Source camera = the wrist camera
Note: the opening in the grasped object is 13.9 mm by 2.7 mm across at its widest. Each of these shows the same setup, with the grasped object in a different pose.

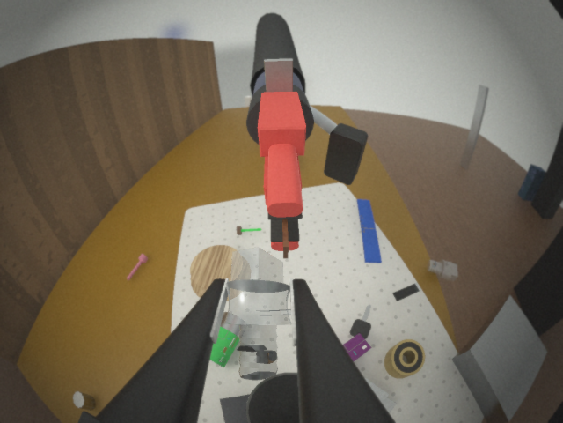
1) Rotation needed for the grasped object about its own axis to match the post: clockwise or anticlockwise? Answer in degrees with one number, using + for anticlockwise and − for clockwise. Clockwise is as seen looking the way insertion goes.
-25
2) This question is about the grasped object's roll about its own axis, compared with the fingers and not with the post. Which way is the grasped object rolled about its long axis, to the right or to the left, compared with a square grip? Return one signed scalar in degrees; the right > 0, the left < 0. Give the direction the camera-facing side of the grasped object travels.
-24
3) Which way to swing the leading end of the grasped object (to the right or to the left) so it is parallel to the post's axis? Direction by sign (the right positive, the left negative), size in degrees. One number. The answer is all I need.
1
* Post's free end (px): (285, 253)
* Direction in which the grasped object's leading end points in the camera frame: [-0.01, -0.86, 0.51]

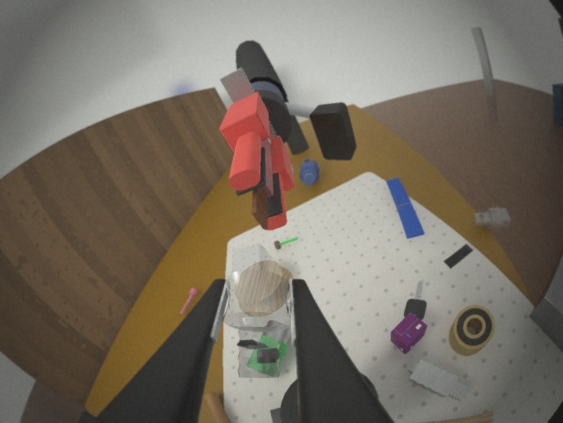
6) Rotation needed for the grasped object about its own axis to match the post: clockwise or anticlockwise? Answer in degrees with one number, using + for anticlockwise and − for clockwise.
1
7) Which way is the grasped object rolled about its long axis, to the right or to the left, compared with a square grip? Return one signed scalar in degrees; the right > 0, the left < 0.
-21
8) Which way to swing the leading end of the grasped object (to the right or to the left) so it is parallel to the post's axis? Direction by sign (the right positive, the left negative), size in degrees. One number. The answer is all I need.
0
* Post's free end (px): (260, 221)
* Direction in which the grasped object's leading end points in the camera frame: [-0.04, -0.70, 0.71]

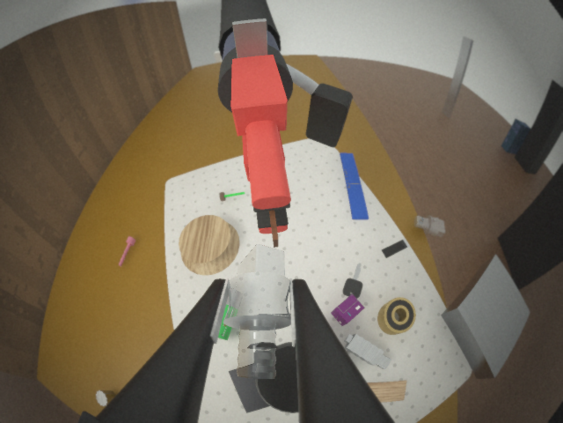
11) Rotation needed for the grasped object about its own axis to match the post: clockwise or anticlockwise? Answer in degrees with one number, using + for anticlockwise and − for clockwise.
30
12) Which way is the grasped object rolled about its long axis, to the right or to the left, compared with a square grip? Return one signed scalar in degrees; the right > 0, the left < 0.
30
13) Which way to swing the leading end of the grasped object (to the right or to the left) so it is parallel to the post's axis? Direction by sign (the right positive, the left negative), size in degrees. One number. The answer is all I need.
-7
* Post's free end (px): (276, 243)
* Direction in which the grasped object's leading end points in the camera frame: [0.00, -0.74, 0.67]

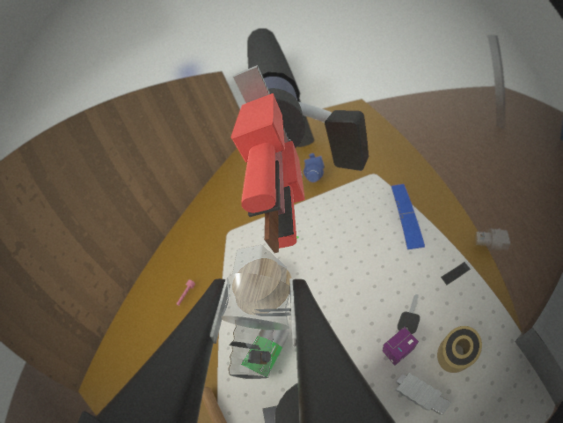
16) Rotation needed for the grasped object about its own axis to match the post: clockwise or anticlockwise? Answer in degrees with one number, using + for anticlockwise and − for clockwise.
-7
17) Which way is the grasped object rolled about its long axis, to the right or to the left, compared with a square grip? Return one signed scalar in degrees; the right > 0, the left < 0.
-26
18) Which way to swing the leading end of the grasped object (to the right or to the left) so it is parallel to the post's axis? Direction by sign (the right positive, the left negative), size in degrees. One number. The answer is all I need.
-5
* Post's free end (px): (271, 246)
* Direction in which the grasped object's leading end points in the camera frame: [0.08, -0.78, 0.62]

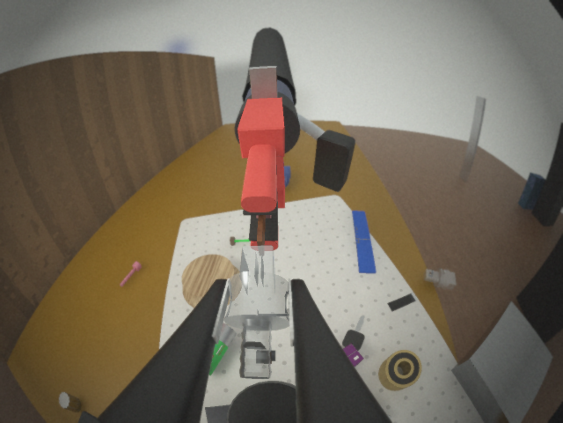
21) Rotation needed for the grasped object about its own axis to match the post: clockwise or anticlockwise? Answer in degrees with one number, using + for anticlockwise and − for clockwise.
0
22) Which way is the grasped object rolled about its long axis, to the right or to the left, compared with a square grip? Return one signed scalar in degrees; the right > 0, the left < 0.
0
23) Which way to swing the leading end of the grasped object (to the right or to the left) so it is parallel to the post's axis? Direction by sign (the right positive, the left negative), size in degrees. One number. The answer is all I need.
0
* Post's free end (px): (260, 249)
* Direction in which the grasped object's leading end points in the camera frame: [0.00, -0.74, 0.67]

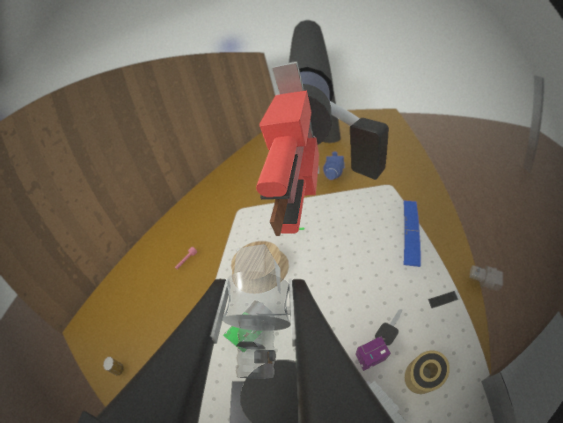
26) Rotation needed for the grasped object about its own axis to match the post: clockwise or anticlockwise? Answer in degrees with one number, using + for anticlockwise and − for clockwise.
-1
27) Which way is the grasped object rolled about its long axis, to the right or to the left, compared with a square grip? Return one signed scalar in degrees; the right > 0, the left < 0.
-14
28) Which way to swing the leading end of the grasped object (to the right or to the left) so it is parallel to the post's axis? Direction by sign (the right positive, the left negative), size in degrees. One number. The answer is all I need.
11
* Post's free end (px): (274, 229)
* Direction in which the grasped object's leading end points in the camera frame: [0.00, -0.74, 0.67]

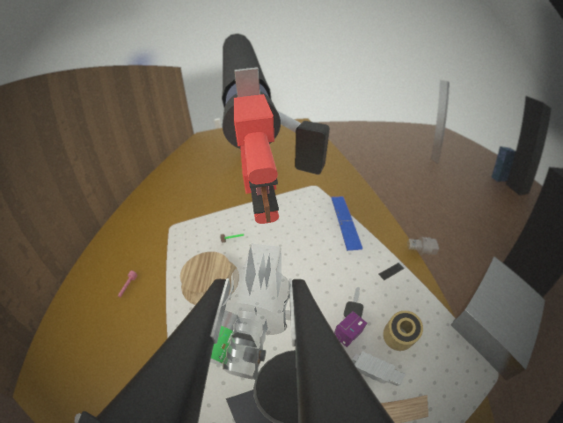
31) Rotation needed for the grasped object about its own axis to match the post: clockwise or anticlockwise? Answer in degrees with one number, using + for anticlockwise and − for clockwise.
0
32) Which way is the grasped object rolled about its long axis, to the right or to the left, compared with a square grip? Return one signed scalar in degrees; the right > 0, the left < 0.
0
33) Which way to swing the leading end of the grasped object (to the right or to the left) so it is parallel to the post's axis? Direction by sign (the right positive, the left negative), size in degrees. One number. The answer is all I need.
-18
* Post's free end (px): (268, 214)
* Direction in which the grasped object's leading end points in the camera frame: [0.17, -0.63, 0.76]
